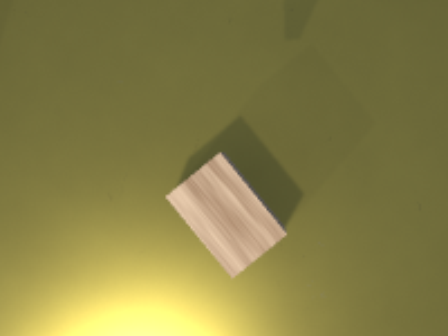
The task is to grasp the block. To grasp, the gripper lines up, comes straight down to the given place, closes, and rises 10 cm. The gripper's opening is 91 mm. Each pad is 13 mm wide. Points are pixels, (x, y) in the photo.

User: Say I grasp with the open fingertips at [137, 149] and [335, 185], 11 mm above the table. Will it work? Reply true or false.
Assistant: false
